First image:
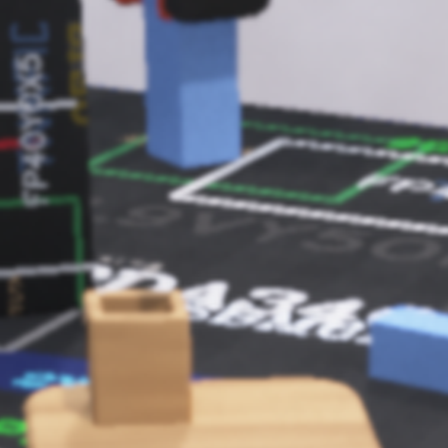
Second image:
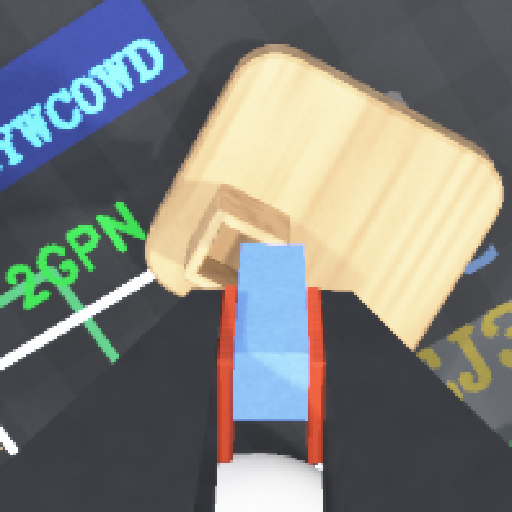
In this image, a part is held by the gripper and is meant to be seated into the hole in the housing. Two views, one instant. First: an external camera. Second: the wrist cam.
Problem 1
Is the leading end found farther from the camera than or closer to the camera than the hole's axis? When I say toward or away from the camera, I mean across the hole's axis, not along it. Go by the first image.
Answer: Closer
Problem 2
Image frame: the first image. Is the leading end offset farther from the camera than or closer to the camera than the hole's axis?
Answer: Closer
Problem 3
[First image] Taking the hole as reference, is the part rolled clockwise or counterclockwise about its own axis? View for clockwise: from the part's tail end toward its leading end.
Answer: Counterclockwise
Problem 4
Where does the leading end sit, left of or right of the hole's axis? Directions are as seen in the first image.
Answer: Right
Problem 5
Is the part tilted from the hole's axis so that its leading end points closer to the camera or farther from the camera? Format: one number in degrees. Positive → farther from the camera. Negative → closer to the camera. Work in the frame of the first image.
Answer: 0
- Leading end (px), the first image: (194, 156)
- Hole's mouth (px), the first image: (136, 303)
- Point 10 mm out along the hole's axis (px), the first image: (133, 226)
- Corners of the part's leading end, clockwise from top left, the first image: (148, 153), (204, 145), (240, 159), (183, 167)
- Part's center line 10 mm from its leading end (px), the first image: (192, 75)
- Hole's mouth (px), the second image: (236, 263)
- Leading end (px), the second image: (272, 272)
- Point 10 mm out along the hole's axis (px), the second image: (234, 287)
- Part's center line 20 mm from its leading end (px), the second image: (271, 331)
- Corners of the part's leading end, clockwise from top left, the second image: (241, 243), (303, 244), (302, 301), (241, 300)
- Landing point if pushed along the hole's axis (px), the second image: (273, 226)
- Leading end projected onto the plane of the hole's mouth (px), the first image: (198, 306)
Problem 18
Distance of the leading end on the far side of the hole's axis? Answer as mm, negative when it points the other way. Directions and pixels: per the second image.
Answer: -6.2
